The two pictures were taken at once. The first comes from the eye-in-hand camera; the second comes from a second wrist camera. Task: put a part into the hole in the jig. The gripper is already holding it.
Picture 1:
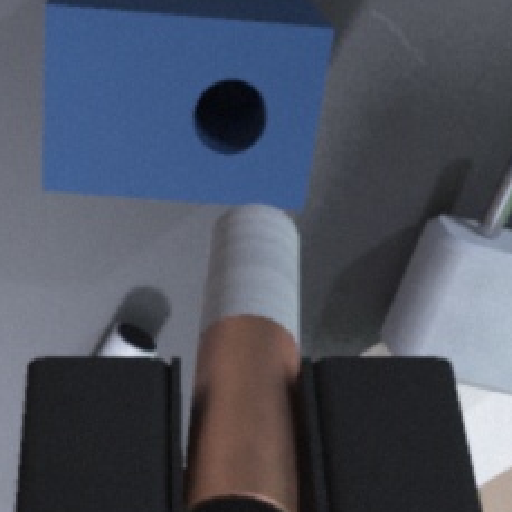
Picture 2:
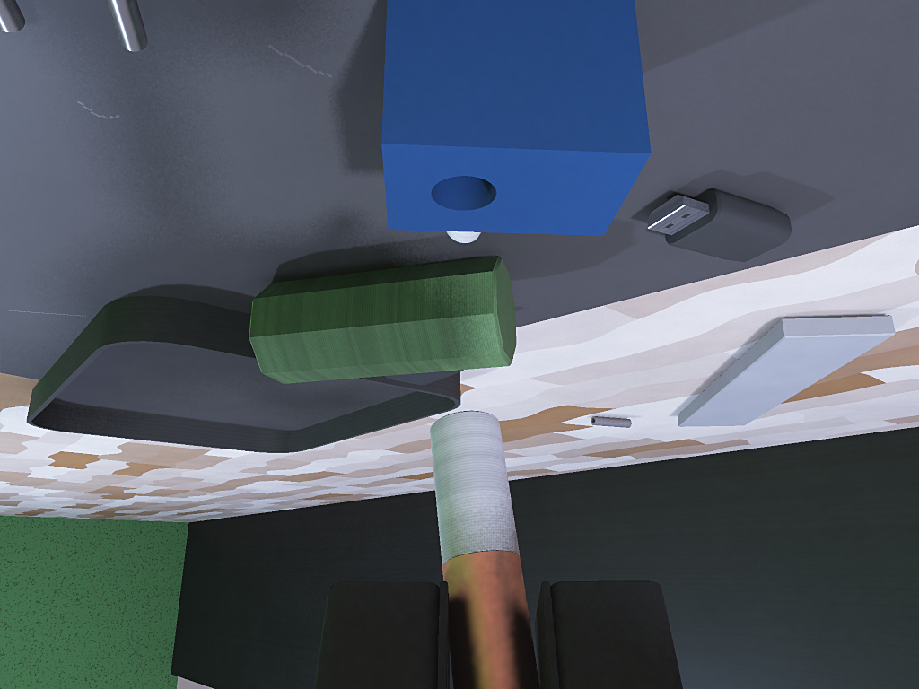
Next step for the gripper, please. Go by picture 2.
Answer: Swing the part's tail end 6° left and 14° to the far side, pivoting on its tip. Shift the part 3.5 mm to the far side. Then slide it straight in.

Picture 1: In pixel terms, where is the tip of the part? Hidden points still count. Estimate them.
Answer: (253, 239)

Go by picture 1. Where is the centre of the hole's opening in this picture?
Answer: (230, 117)

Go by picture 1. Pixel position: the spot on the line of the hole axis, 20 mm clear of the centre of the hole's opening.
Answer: (240, 156)

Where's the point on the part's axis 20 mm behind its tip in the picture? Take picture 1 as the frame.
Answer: (247, 351)

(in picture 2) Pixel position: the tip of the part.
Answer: (464, 424)

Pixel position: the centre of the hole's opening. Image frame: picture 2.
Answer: (463, 194)

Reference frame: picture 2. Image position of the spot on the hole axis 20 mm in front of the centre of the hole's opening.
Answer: (464, 300)

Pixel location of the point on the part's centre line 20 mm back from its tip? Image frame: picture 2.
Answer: (480, 559)

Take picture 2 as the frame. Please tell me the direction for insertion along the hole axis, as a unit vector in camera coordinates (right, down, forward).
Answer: [0.00, -0.95, 0.31]

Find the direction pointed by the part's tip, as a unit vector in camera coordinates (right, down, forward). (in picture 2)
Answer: [-0.11, -0.84, 0.53]

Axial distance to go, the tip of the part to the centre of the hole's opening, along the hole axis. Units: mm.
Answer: 41.6 mm

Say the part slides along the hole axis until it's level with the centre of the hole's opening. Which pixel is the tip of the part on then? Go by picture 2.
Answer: (463, 183)

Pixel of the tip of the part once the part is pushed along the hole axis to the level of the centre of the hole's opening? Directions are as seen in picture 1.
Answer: (229, 140)

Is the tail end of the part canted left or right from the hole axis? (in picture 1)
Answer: Left

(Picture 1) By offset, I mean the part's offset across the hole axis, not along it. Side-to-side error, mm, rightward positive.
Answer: -0.9 mm

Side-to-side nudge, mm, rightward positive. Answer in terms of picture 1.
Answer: 0.9 mm
